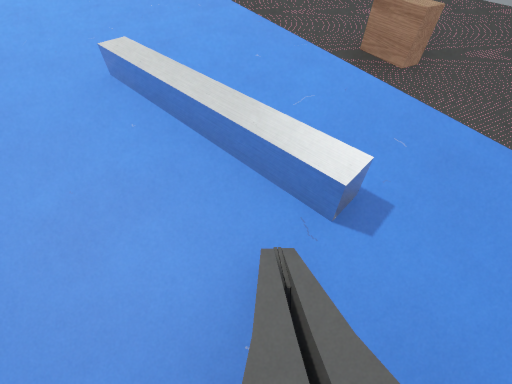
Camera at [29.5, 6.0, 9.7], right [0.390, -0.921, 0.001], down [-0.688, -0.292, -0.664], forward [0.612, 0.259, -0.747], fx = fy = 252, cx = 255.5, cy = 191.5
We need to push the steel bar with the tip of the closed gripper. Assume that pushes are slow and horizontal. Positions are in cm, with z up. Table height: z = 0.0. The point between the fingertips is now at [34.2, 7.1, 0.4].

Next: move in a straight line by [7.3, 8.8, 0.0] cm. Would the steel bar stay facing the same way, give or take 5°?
Yes.
